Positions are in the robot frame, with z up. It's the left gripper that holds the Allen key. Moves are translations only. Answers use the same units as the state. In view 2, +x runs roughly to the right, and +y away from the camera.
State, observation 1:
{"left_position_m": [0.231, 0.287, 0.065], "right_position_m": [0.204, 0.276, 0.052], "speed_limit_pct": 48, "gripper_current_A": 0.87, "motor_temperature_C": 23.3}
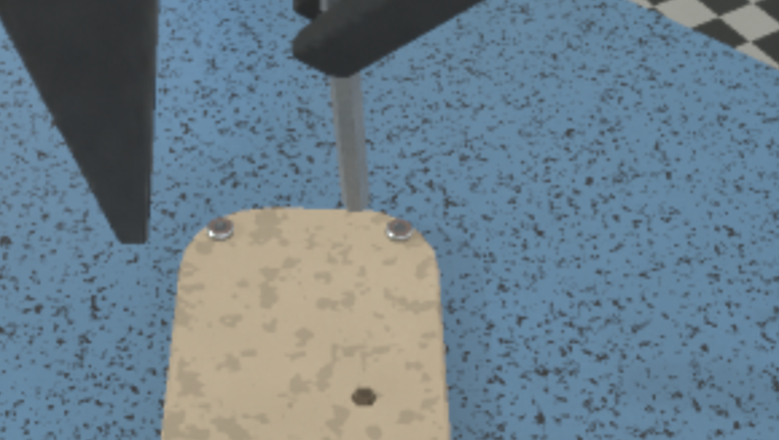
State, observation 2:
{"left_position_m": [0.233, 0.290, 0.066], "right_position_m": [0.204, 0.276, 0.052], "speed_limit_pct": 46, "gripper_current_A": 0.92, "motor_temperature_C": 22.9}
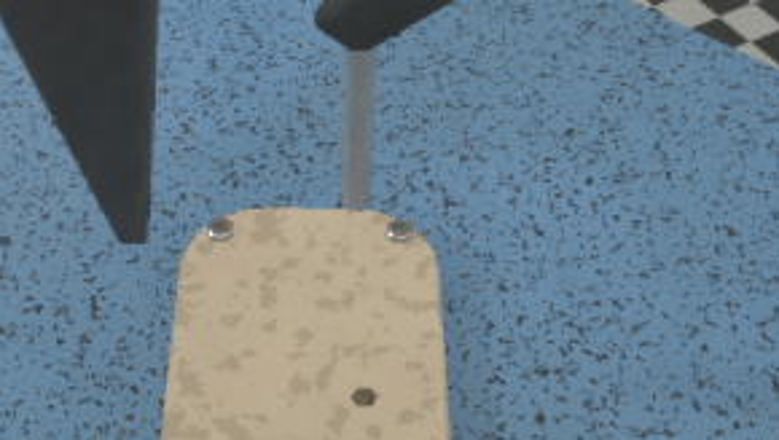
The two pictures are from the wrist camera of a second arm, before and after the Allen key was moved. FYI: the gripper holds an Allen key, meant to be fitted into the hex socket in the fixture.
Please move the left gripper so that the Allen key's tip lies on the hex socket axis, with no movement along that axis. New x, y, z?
[0.235, 0.286, 0.066]
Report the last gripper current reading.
0.92 A
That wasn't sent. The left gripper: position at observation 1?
[0.231, 0.287, 0.065]
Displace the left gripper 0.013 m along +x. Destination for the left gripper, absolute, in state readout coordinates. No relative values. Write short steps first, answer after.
Now at [0.233, 0.290, 0.066]
Move by [0.013, 0.000, 0.000]
x: 0.233 + 0.013 = 0.246
y: 0.290 + 0.000 = 0.290
z: 0.066 + 0.000 = 0.066
Answer: [0.246, 0.290, 0.066]
